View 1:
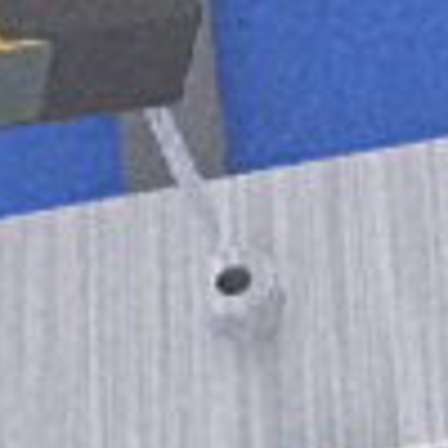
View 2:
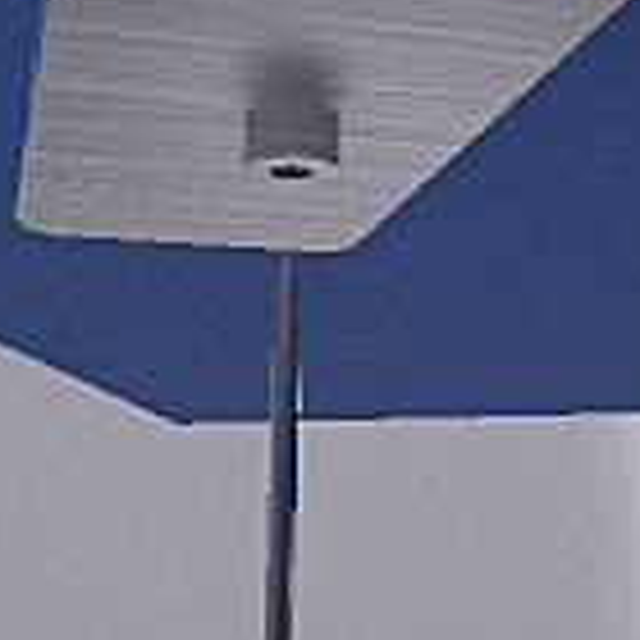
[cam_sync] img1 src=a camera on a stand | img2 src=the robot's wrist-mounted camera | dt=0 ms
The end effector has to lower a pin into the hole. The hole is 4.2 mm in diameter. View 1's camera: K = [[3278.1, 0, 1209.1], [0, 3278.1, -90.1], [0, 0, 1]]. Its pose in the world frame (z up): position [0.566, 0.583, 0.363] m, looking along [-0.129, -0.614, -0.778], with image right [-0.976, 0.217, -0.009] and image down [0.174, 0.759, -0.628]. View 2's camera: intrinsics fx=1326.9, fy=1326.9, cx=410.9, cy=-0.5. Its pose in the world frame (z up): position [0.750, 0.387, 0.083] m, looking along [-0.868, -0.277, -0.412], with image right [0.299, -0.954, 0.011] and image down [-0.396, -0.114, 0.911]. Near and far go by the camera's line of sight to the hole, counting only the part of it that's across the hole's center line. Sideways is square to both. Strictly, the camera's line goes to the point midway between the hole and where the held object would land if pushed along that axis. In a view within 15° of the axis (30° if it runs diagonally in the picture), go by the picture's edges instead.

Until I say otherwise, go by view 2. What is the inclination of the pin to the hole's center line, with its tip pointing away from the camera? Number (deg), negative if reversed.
0
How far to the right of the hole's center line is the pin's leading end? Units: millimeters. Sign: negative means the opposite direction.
0.0
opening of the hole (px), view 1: [233, 280]
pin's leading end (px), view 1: [217, 244]
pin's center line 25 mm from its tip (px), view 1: [159, 115]
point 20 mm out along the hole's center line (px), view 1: [189, 182]
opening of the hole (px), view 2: [291, 172]
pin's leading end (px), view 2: [289, 253]
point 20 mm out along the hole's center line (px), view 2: [285, 394]
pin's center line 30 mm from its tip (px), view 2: [279, 618]
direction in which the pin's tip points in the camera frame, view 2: [-0.01, -0.91, 0.41]
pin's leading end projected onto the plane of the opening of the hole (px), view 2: [291, 172]
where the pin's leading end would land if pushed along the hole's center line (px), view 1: [233, 280]
